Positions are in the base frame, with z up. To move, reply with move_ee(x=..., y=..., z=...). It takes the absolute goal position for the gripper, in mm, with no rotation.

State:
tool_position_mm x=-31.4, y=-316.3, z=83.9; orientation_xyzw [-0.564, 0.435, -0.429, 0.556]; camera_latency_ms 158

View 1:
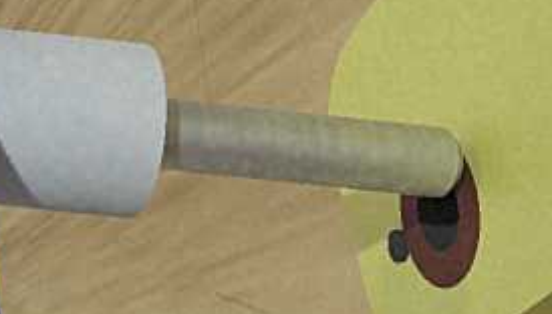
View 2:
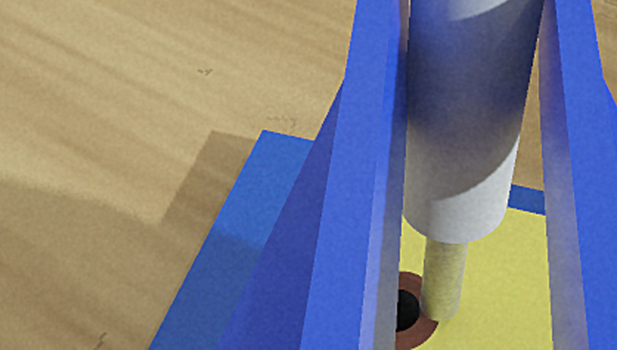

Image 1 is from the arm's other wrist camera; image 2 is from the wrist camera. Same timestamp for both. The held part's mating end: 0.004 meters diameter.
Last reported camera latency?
158 ms
